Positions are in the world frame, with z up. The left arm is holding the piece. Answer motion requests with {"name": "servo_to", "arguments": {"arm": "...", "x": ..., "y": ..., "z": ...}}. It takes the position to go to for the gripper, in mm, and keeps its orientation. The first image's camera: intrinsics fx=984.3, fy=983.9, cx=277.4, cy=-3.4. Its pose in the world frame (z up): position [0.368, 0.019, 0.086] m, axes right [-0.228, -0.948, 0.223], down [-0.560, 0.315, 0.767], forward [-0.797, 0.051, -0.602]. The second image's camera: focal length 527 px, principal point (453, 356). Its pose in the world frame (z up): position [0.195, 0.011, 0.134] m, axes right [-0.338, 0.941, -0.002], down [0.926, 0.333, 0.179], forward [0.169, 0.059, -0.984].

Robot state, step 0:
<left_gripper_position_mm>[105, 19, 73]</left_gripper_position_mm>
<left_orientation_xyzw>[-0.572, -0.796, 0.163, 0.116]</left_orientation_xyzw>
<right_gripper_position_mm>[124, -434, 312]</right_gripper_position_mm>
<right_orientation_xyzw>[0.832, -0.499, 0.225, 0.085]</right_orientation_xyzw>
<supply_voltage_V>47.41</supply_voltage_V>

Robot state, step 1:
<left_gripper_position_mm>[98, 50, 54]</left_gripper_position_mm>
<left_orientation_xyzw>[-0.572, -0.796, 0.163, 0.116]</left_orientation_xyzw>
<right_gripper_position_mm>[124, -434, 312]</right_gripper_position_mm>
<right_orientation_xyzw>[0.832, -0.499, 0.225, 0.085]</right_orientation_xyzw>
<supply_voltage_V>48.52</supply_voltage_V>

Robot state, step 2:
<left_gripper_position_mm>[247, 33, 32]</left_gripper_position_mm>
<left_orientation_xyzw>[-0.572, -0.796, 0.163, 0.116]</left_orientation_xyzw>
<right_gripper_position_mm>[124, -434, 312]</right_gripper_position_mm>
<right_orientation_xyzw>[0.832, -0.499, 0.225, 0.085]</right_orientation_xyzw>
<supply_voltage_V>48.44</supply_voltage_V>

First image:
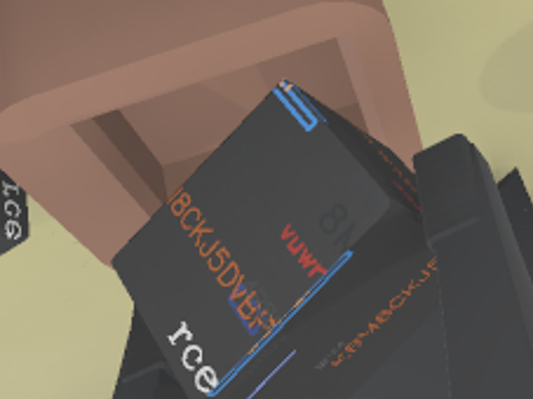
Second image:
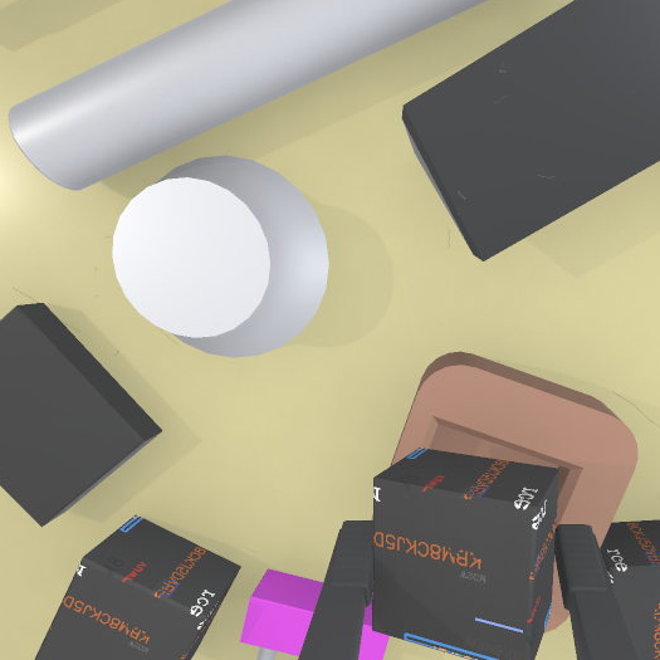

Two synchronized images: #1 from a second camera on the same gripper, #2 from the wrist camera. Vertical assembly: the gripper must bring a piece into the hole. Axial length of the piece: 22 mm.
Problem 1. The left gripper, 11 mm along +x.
{"name": "servo_to", "arguments": {"arm": "left", "x": 258, "y": 33, "z": 32}}
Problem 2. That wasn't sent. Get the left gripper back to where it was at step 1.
{"name": "servo_to", "arguments": {"arm": "left", "x": 98, "y": 50, "z": 54}}
